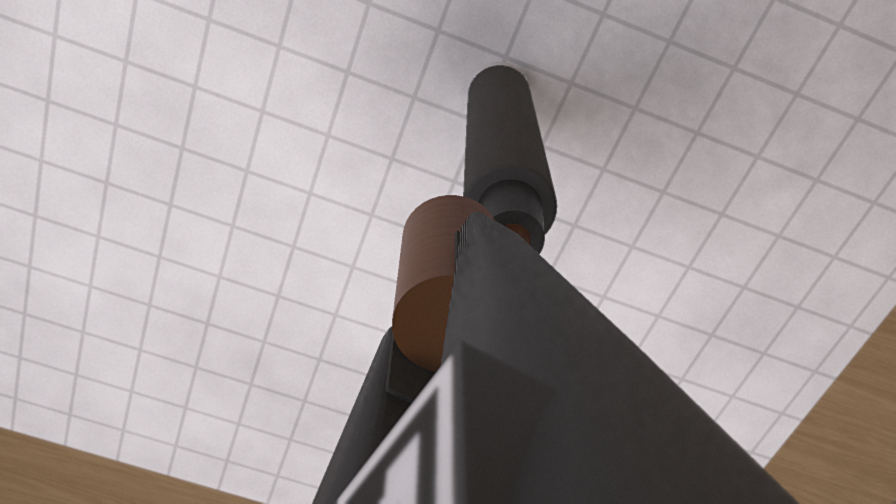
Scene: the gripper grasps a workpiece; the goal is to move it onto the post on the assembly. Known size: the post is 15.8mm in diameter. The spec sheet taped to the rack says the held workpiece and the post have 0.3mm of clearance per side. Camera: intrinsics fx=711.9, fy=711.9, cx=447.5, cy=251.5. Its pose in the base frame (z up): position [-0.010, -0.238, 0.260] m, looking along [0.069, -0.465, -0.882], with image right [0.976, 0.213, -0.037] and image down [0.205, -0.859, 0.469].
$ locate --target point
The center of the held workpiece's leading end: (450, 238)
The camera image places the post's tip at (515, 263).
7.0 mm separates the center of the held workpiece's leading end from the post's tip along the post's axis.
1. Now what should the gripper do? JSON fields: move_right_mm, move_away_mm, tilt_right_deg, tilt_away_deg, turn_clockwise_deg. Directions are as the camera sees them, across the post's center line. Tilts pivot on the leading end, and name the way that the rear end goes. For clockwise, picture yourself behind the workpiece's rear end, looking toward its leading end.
{"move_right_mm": 12.8, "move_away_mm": 9.6, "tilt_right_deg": -2, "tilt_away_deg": -1, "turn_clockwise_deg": 0}
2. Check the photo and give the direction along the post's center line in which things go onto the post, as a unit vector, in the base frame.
[0.00, 0.00, -1.00]
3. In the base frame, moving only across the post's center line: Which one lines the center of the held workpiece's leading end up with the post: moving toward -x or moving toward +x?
+x
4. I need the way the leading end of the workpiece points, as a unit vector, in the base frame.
[-0.04, 0.01, -1.00]
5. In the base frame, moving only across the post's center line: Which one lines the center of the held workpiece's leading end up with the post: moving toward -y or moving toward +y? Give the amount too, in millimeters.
6.0 mm -y
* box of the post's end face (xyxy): [503, 253, 526, 272]
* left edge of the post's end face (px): (503, 263)
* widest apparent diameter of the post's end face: 23 px
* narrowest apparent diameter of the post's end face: 20 px
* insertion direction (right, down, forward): [0.04, -0.47, 0.88]
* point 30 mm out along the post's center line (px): (523, 347)
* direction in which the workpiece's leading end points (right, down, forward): [0.00, -0.48, 0.88]
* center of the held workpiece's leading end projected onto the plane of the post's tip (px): (451, 222)
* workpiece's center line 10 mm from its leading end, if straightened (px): (448, 263)
